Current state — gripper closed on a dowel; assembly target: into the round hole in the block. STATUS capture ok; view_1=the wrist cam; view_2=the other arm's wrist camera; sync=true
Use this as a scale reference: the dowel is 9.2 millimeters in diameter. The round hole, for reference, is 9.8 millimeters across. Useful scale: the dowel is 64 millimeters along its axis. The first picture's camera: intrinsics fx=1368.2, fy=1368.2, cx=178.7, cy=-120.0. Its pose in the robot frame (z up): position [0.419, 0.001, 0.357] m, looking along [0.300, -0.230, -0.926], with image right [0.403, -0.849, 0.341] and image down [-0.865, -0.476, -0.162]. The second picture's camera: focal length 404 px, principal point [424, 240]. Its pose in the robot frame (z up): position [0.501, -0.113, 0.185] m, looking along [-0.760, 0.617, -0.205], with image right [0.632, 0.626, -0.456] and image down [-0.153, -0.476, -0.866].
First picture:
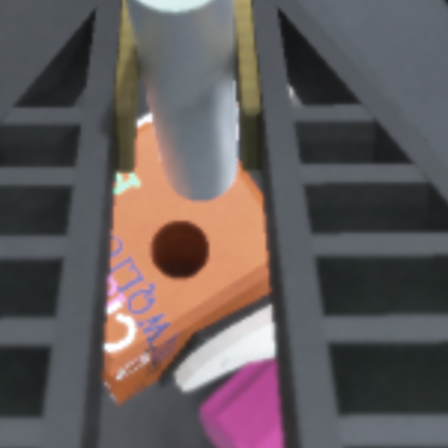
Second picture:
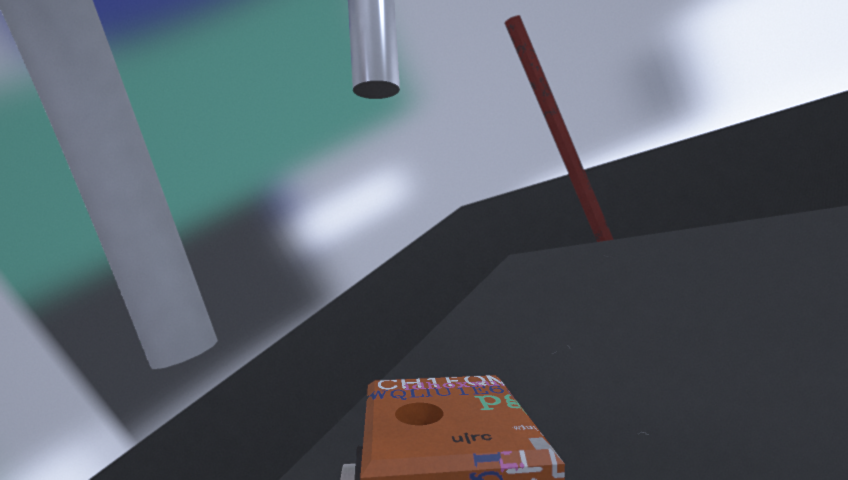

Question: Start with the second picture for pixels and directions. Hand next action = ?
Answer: Tilt the dowel's back end 2.9 deg right and 3.9 deg to the near side, pivoting on its leading end. Move the dowel 8.0 mm right and 1.0 mm to the near side. Then push it straight in.

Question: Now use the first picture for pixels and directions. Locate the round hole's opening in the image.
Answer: [180, 249]

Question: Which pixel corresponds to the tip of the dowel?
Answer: [200, 164]

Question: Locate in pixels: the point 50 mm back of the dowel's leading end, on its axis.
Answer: [182, 19]

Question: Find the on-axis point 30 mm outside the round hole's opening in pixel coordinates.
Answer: [178, 192]

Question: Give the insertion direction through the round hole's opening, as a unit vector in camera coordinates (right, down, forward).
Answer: [0.01, 0.51, 0.86]

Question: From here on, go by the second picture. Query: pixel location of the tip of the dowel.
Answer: [376, 90]

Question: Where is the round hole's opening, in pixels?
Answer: [419, 413]

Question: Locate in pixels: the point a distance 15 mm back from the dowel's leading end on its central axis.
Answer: [372, 14]

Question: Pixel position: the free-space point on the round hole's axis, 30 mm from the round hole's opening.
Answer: [418, 264]

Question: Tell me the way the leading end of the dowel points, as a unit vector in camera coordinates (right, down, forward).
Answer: [0.06, 1.00, -0.03]

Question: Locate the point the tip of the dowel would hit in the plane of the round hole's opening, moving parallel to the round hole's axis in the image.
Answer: [379, 412]

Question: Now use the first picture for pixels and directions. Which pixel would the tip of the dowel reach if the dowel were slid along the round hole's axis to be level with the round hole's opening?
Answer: [198, 296]

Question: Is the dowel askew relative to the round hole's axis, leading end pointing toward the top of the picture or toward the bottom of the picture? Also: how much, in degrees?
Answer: up, 4.4 deg

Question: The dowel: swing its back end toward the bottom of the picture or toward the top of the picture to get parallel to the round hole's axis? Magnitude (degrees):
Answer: up, 4.4 deg
